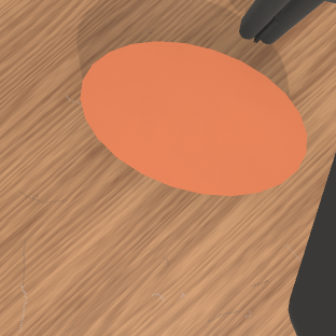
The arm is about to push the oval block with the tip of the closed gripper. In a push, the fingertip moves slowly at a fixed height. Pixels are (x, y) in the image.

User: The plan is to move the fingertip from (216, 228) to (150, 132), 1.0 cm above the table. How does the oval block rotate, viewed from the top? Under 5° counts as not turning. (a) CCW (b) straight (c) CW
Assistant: c
